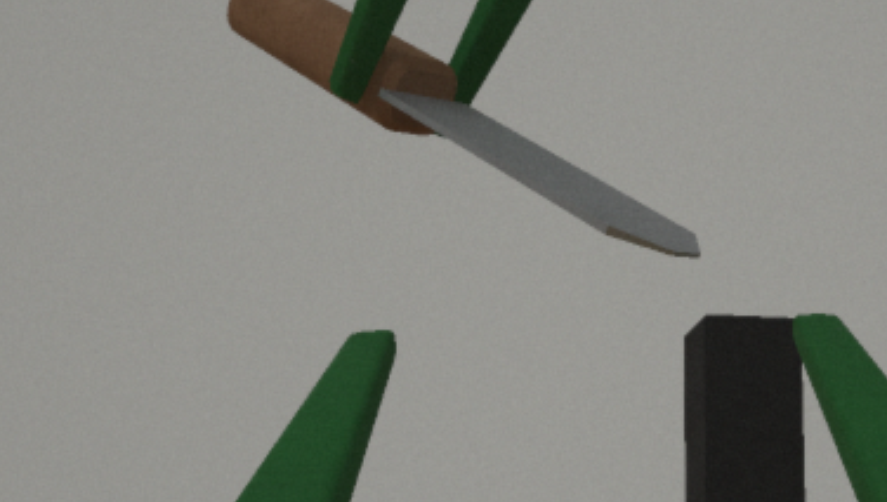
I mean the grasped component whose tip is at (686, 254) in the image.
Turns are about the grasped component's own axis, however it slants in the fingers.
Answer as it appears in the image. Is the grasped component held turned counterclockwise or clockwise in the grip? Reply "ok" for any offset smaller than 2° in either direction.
counterclockwise
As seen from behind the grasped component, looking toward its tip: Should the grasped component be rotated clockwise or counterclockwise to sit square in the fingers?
counterclockwise
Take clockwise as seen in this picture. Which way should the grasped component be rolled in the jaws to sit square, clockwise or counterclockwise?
clockwise
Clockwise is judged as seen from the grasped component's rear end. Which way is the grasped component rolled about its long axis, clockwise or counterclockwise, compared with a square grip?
clockwise
